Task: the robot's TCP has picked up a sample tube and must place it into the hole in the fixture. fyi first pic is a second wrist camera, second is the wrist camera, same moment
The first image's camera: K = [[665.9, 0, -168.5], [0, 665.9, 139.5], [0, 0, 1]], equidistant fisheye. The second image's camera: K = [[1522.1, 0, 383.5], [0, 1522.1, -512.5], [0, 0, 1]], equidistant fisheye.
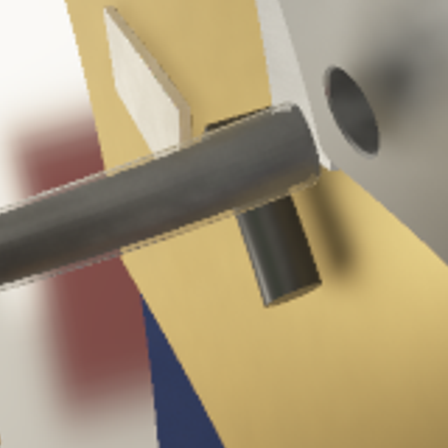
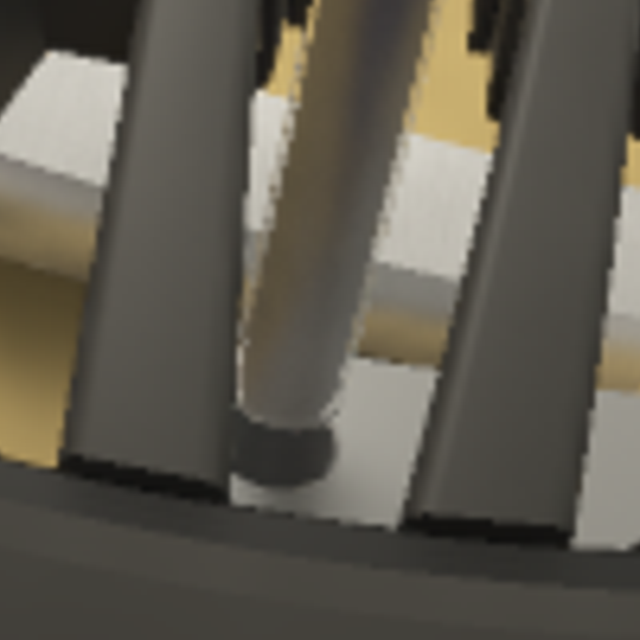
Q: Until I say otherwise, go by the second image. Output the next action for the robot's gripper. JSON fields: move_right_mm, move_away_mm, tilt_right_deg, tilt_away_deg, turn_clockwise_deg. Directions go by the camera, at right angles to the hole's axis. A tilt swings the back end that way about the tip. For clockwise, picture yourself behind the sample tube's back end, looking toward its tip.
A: {"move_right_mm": -0.1, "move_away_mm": 0.5, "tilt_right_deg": -2, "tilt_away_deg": -10, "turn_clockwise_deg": 0}
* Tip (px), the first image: [306, 140]
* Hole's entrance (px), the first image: [350, 112]
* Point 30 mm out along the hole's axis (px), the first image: [173, 211]
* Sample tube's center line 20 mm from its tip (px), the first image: [176, 190]
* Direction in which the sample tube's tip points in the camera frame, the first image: [0.83, -0.34, -0.44]
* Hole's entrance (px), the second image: [275, 439]
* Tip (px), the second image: [284, 397]
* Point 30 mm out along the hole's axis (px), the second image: [307, 259]
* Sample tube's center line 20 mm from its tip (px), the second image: [318, 252]
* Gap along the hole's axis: 8.5 mm
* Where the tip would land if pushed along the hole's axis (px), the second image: [276, 442]
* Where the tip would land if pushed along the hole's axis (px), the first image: [352, 113]
